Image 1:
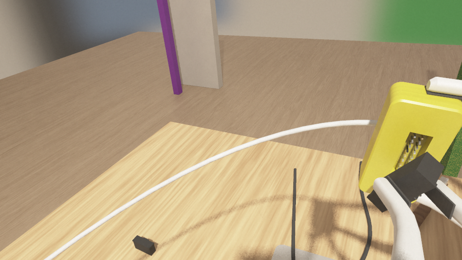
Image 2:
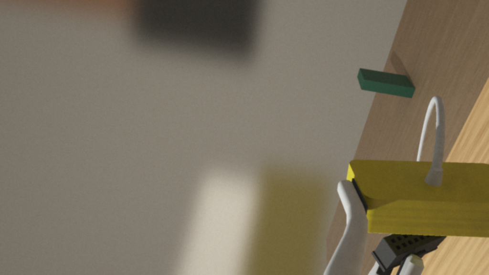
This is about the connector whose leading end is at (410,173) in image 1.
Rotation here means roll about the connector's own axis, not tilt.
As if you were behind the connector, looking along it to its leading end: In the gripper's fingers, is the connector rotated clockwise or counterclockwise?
clockwise
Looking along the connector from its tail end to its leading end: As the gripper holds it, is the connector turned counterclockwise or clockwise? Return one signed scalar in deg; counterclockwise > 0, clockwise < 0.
-25
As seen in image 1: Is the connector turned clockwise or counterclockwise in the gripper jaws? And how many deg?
25 degrees clockwise
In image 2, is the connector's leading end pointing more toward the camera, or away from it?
toward
